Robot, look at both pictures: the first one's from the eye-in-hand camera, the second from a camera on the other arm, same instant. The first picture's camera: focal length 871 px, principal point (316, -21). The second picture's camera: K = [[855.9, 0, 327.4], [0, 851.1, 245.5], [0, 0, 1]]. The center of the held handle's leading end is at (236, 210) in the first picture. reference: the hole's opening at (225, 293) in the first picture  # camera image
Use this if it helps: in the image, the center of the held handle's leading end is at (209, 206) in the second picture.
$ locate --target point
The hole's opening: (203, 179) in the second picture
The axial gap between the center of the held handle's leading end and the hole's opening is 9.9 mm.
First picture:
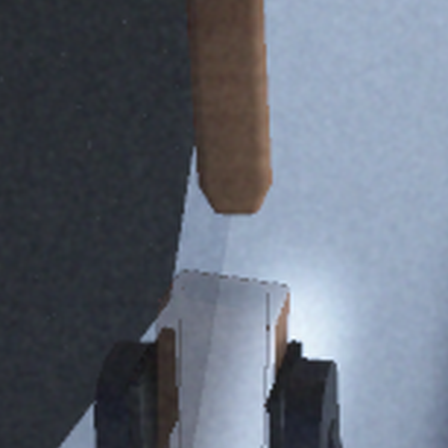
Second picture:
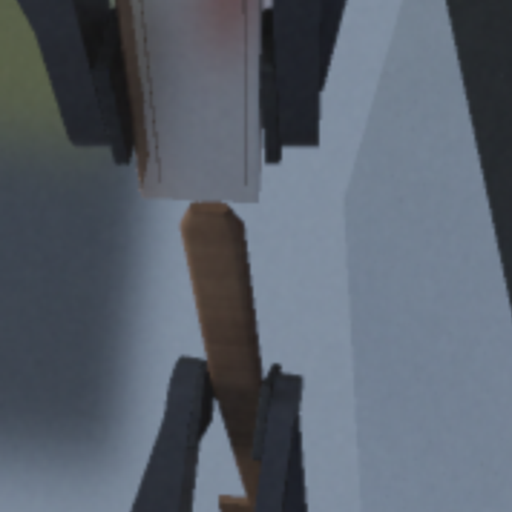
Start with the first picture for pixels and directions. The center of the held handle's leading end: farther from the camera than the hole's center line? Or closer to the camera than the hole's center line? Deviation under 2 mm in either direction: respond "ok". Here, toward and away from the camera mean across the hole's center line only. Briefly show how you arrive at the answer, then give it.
The first picture: leading end at (236, 210), hole at (225, 293)
The second picture: leading end at (209, 206), hole at (203, 179)
Let g be the gap along the axis, d the offset away from the first picture's camera, and s the offset to the right in the first picture
s ≈ 1.2 mm
In the first picture it looks 10.7 mm out along the axis: 0.85 g + 0.52 d = 10.7
In the second picture it looks 4.2 mm out along the axis: 0.74 g - 0.62 d - 0.27 s = 4.2
Solving: g = 9.9 mm, d = 4.5 mm
Answer: Farther

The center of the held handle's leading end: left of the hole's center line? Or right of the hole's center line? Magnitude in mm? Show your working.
Leading end at (236, 210), hole at (225, 293)
Gap along the axis ≈ 9.9 mm
Pushed straight in, it lands at (234, 276)
Its miss has a component of 8.7 px right
Scale that way ≈ 7.33 px/mm
Offset = 8.7 / 7.33 = 1.2 mm
Answer: 1.2 mm right

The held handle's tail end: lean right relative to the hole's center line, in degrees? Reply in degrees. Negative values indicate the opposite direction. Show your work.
Leading end at (236, 210)
20 mm back along its center line: (228, 70)
If it were straight, that would be at (240, 71)
The difference has a component of 11.8 px left
At about 7.56 px/mm, that's 11.8 / 7.56 = 1.6 mm
Its tail end leans asin(1.6 / 20) = 5° that way, so its leading end points right
Answer: -5

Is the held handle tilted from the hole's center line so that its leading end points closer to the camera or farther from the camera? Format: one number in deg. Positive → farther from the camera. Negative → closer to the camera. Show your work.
If it were straight, the held handle would be seen about 64° from end-on
It's seen about 65° from end-on
Its tail end leans 65 - 64 = 1° farther from the camera, so its leading end points closer to the camera
Answer: -1

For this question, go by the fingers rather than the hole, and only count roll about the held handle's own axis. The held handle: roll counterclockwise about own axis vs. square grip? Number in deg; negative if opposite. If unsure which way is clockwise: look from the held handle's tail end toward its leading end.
-3

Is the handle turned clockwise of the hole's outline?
No.
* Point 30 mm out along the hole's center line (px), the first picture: (231, 80)
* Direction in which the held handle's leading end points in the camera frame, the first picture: [0.03, 0.98, 0.19]
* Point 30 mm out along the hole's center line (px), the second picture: (210, 312)
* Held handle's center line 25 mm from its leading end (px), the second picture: (225, 309)
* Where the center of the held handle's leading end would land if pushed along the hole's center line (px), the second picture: (206, 158)
